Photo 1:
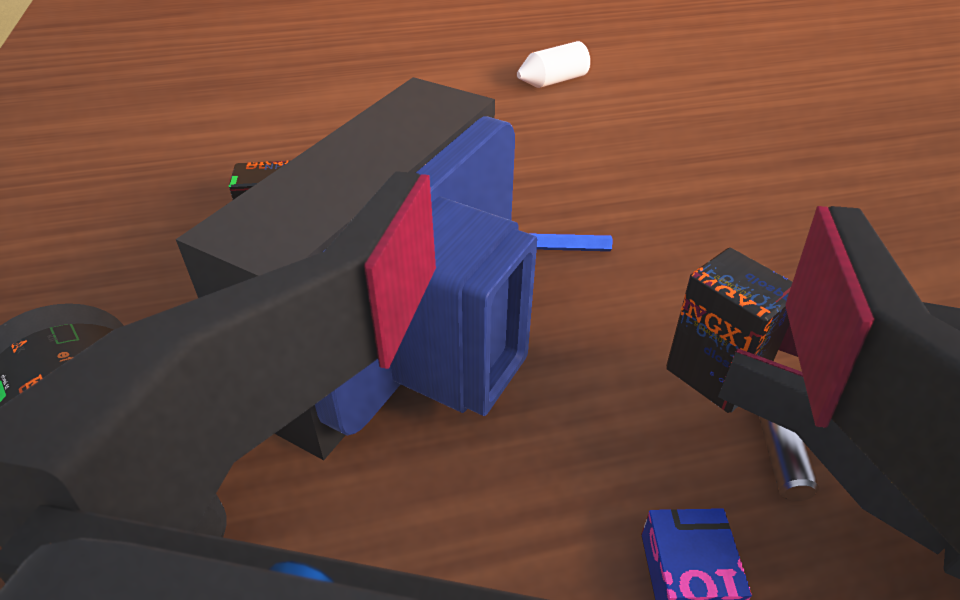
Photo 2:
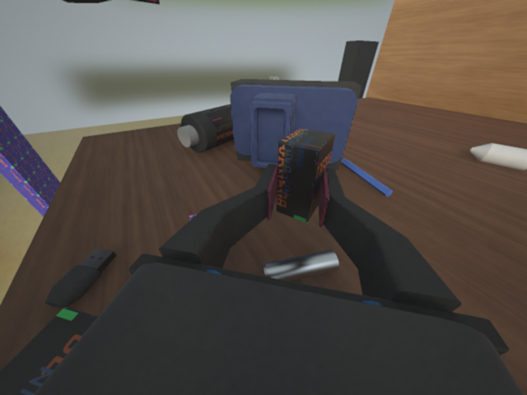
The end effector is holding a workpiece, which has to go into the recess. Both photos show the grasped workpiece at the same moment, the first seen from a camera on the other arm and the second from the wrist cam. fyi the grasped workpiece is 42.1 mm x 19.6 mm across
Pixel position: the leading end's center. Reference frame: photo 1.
[695, 309]
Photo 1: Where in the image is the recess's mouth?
[510, 330]
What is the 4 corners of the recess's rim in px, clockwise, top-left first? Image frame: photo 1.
[529, 256], [522, 355], [491, 398], [495, 298]
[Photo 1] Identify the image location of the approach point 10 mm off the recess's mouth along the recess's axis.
[539, 341]
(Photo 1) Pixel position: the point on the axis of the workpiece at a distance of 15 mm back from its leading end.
[736, 336]
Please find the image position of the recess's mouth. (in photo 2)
[269, 139]
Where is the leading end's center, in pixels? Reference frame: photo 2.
[311, 166]
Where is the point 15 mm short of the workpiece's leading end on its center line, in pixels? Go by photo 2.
[301, 177]
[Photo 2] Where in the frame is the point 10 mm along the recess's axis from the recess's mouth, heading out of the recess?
[266, 143]
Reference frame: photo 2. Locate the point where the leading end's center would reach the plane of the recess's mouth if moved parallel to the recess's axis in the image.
[311, 139]
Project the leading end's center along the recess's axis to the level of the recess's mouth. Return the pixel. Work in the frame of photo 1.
[557, 261]
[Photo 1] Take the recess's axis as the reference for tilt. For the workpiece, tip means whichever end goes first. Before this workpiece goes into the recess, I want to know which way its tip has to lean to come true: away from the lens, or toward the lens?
Toward the lens
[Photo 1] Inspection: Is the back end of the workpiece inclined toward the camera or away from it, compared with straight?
The back end is inclined 15.0° toward the camera.
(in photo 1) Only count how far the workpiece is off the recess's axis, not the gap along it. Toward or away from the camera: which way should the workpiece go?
Toward the camera
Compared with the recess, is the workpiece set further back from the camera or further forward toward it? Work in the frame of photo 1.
Further back
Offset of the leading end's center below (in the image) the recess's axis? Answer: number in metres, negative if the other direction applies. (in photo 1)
-0.0264
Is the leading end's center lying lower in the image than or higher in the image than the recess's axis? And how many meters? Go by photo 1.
0.0264 m higher
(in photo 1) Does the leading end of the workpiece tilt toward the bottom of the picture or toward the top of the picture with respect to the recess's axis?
Up
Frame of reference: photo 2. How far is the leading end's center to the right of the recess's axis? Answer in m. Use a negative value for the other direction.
0.0331
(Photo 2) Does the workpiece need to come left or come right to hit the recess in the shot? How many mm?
Left, 33.1 mm
